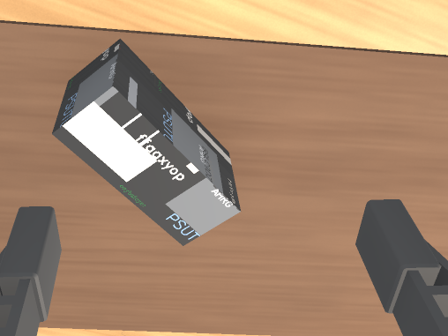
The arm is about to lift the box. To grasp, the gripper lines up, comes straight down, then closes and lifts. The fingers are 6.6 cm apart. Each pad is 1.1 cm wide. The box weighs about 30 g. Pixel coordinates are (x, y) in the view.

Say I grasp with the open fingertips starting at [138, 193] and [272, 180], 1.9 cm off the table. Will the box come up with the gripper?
No
